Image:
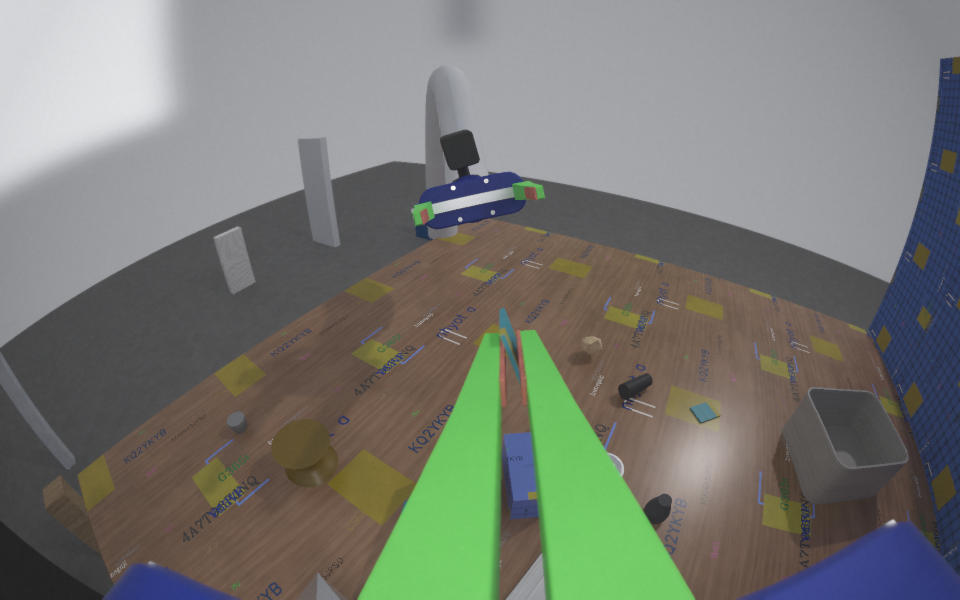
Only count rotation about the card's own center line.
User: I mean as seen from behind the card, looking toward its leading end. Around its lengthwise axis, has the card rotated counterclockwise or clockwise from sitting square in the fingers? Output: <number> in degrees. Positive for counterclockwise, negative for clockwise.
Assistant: 16
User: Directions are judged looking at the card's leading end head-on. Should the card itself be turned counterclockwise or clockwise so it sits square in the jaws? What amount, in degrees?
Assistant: 16° counterclockwise
